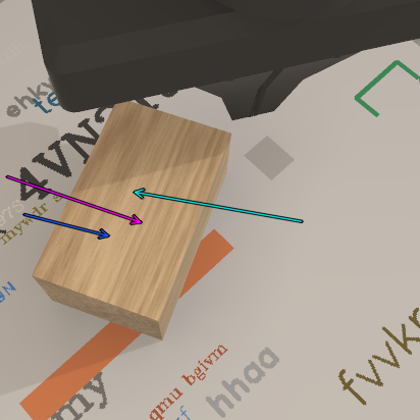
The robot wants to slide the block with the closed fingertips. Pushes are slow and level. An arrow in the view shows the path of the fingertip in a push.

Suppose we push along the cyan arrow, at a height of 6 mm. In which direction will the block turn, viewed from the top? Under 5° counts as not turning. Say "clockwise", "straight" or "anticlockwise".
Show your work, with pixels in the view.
The push goes from (301, 221) to (134, 192).
In the view, it goes mostly left.
The center of mass is at (140, 218). Projected to the push's height, it's at (142, 228).
The push's line passes above the center of mass.
Pushing left, above the center of mass, turns it counterclockwise.
Answer: anticlockwise
